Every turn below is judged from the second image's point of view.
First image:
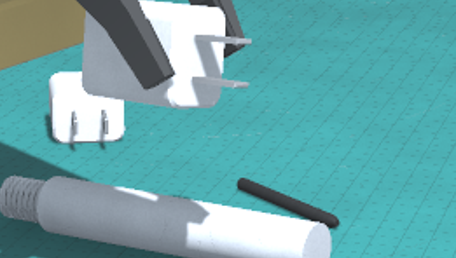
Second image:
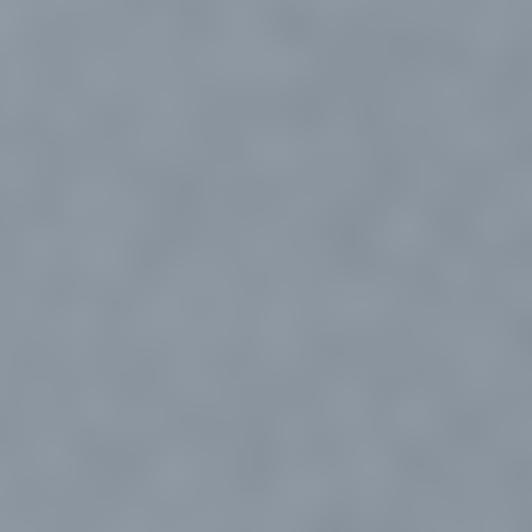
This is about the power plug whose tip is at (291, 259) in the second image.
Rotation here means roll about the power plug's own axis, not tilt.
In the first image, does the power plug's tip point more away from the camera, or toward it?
Toward

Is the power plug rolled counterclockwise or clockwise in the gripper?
Counterclockwise

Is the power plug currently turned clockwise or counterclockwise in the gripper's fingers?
Counterclockwise
